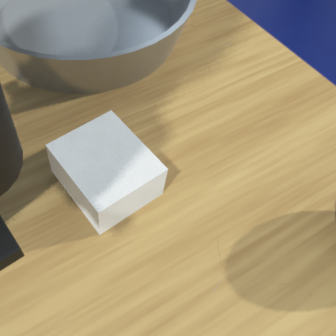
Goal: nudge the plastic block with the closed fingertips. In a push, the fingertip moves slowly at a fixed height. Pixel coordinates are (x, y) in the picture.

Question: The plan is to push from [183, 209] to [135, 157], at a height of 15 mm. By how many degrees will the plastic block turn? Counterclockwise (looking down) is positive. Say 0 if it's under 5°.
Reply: 28
